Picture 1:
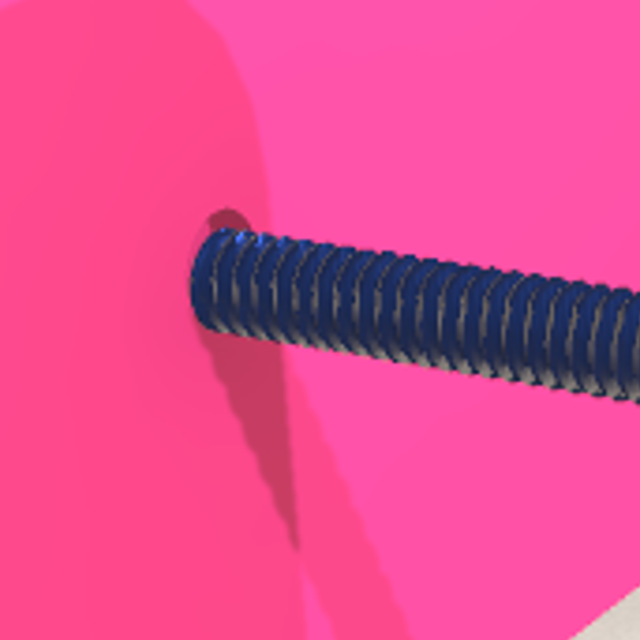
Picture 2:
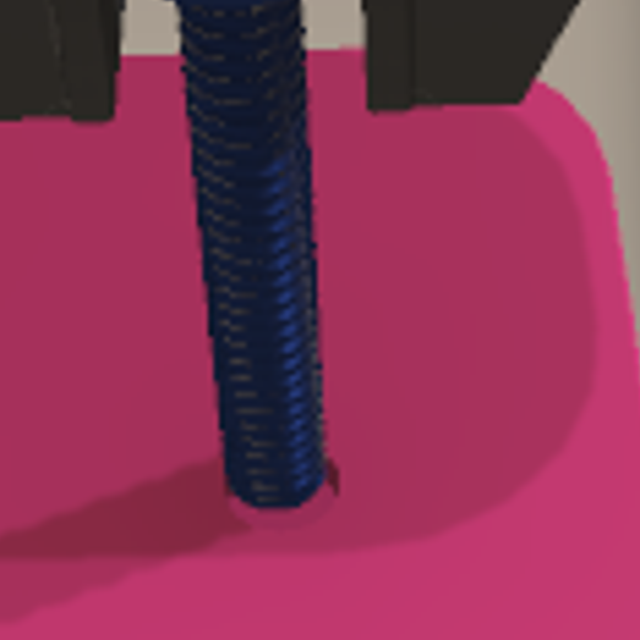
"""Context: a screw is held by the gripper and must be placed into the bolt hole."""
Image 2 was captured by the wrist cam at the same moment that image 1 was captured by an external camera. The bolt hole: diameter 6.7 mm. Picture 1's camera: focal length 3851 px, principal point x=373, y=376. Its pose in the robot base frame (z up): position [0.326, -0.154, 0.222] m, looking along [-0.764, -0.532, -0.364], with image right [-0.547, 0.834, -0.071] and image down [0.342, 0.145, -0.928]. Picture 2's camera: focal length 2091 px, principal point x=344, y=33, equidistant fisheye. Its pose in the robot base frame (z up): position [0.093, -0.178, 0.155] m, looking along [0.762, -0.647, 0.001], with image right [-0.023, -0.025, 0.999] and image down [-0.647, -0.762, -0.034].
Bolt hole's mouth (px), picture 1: x=221, y=269
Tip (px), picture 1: x=217, y=278
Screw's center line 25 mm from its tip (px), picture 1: x=613, y=342
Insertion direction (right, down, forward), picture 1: [-0.83, -0.14, 0.53]
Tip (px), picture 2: x=275, y=473
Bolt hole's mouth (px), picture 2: x=281, y=484
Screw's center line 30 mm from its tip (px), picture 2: x=245, y=81
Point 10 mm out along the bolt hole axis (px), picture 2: x=273, y=370
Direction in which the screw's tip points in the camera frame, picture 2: [0.02, 0.76, 0.65]
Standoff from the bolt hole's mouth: 0.2 mm
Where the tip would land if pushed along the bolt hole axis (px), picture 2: x=276, y=475
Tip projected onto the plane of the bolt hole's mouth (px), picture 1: x=215, y=278

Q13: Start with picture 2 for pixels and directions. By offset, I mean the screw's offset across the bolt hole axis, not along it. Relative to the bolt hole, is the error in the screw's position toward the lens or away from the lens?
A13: Away from the lens
